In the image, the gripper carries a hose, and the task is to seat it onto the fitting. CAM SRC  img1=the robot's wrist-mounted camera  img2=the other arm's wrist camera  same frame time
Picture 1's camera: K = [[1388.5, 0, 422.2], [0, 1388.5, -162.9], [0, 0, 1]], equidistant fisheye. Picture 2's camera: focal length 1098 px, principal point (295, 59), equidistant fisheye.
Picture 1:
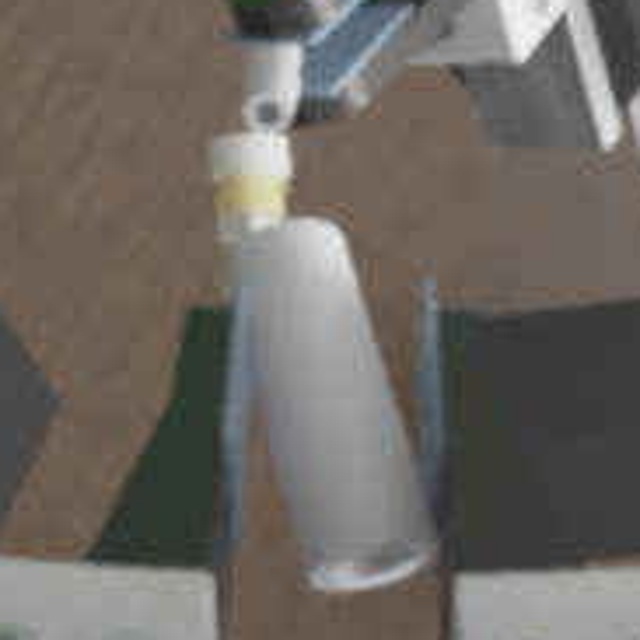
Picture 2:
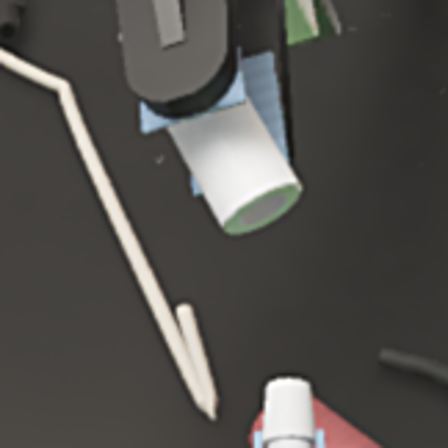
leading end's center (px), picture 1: (282, 251)
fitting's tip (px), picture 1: (267, 113)
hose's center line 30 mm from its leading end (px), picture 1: (370, 546)
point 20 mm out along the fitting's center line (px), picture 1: (256, 214)
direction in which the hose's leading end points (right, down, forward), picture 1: [-0.29, -0.65, 0.71]
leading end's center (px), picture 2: (263, 210)
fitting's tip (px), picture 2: (288, 386)
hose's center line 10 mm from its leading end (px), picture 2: (227, 147)
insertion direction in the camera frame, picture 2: [0.02, 0.79, -0.61]
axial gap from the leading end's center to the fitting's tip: 23.1 mm
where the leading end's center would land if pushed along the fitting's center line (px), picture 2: (264, 381)
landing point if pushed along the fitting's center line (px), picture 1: (291, 131)

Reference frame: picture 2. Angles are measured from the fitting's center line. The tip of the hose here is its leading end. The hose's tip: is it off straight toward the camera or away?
Away, by 7.6°.

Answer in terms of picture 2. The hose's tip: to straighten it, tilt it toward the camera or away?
Toward, by 7.6°.

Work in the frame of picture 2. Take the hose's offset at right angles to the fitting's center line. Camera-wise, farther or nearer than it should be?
Nearer

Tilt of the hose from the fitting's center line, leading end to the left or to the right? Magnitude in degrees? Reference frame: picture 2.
right, 27.8 deg

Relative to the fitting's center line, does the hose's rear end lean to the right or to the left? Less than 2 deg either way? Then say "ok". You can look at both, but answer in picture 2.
left

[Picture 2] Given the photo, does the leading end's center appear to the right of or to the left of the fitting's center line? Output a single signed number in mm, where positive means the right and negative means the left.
-2.8

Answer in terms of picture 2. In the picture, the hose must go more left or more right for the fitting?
More right
